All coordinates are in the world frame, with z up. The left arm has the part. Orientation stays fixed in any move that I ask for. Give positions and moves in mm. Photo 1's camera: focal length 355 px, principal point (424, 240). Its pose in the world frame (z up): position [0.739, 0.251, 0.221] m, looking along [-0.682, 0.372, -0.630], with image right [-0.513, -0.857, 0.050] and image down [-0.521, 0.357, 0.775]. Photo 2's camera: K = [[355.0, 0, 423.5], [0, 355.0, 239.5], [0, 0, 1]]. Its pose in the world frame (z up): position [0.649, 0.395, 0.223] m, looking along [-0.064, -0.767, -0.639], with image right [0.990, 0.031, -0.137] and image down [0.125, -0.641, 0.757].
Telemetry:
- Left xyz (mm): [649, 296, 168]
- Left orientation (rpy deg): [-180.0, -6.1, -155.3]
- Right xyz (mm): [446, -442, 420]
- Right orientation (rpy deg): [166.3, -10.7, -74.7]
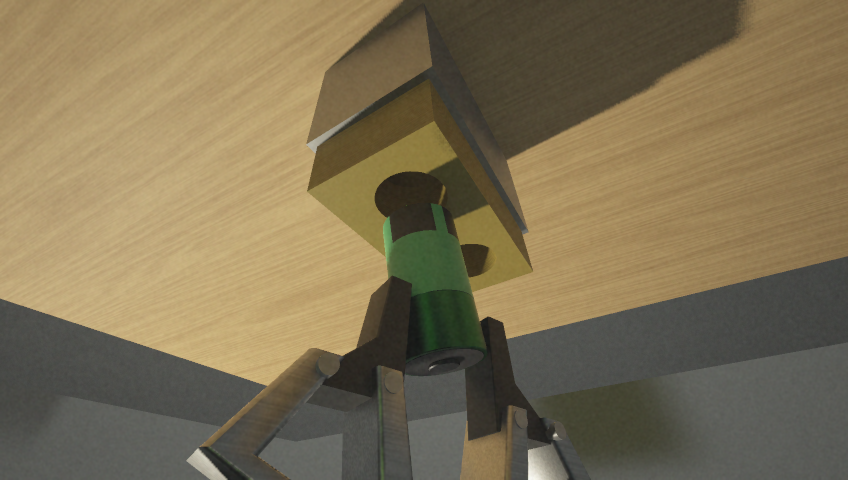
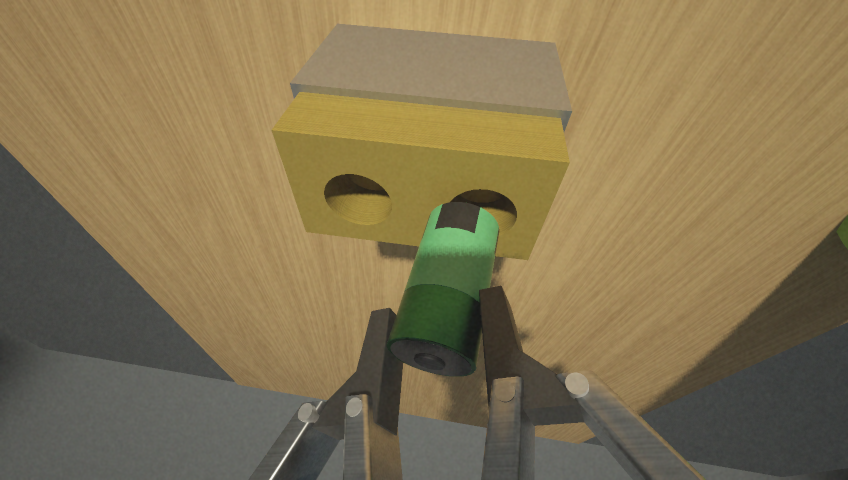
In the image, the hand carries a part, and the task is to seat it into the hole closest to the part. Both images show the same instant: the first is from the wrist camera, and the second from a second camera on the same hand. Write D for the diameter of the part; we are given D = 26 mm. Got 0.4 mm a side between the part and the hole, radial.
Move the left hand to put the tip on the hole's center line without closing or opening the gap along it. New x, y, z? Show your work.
Now at [649, 296, 168]
Move by [6, -1, 0]
x: 649 + 6 = 655
y: 296 - 1 = 295
z: 168 + 0 = 168
So: [655, 295, 168]
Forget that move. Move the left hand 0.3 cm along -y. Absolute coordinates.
[649, 293, 168]
